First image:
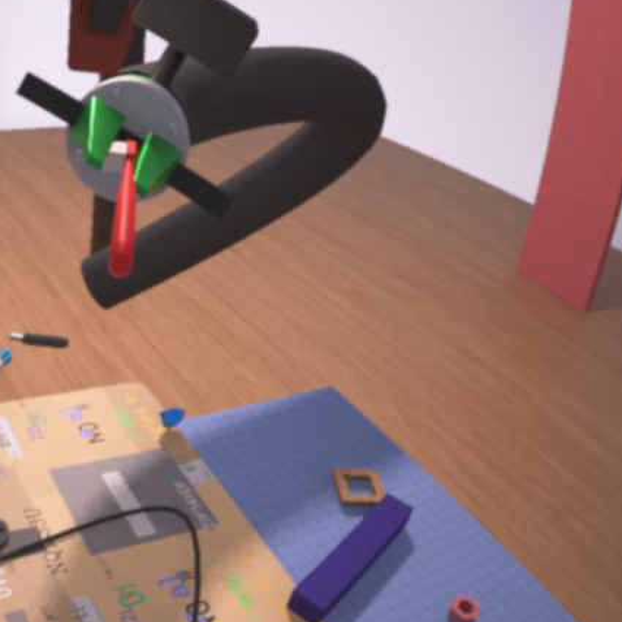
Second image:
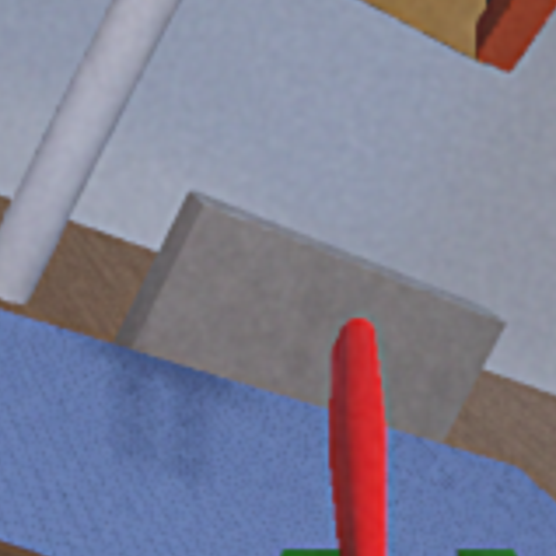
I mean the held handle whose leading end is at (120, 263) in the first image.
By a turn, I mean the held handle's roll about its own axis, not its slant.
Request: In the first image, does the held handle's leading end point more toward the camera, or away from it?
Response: Toward
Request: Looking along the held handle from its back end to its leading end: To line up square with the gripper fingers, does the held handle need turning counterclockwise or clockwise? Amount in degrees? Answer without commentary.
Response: 24 deg counterclockwise
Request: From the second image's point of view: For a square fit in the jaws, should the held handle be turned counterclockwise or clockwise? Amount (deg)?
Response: 24 deg counterclockwise
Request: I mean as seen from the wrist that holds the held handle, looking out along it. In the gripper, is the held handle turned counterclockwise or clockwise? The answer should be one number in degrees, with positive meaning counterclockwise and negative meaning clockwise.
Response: -24
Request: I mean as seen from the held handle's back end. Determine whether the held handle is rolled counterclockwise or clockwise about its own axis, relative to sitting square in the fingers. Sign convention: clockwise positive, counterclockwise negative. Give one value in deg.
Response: 24
